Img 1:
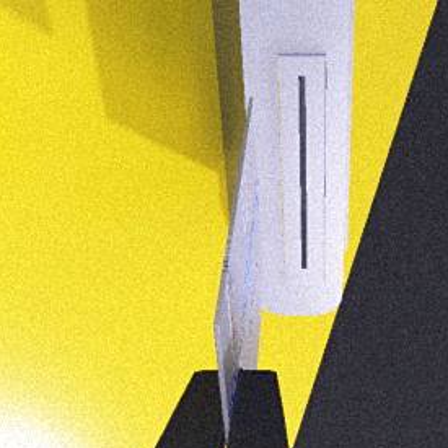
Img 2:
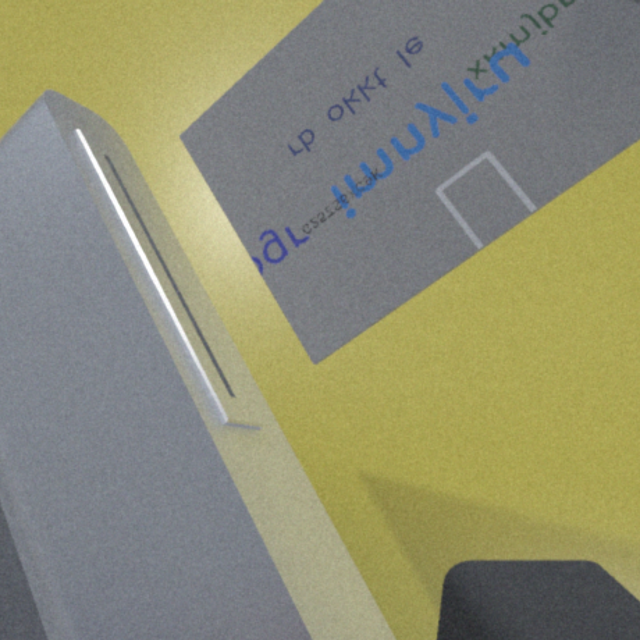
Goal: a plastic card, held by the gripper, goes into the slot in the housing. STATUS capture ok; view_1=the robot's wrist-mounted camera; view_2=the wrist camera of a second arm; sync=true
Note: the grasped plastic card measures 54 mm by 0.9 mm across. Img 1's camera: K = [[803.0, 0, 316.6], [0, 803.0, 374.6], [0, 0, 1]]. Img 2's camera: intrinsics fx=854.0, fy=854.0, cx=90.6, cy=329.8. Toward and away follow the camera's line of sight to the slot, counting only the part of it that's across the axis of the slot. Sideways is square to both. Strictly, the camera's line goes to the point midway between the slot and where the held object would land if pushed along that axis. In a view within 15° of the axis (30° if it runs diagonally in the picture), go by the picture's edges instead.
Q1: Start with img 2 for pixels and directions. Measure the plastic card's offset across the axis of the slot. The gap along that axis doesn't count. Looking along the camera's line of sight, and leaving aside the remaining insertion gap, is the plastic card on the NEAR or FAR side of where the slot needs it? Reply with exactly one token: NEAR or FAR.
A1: FAR
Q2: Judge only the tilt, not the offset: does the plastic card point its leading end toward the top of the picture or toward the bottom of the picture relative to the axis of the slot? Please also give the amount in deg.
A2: 0 degrees
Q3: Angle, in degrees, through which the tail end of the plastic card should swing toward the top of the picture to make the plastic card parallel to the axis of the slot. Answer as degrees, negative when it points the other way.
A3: 0
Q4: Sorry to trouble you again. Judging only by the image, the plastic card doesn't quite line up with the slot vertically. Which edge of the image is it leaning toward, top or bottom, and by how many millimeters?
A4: Bottom, 5 mm
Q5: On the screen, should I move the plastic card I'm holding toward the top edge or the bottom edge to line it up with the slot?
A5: top
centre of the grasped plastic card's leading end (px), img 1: (257, 202)
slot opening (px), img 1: (303, 180)
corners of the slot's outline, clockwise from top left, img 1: (298, 78), (305, 78), (307, 267), (301, 267)
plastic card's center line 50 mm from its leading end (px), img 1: (243, 323)
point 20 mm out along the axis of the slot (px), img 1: (302, 219)
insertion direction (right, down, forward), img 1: [0.00, -0.66, 0.75]
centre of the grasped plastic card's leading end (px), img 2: (241, 241)
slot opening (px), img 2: (164, 265)
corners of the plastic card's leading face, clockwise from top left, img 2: (181, 141), (183, 142), (311, 358), (309, 357)
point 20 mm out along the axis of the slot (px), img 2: (251, 191)
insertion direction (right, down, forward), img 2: [-0.68, 0.57, 0.46]
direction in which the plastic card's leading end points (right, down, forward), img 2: [-0.68, 0.57, 0.46]
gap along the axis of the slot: 10 mm
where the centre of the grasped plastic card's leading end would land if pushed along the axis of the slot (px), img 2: (198, 276)
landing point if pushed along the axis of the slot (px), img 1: (259, 182)
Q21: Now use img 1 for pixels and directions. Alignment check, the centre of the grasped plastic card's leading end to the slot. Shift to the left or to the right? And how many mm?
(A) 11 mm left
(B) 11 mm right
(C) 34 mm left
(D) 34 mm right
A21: B
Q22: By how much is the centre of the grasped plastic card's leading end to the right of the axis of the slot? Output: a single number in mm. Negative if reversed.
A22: -11
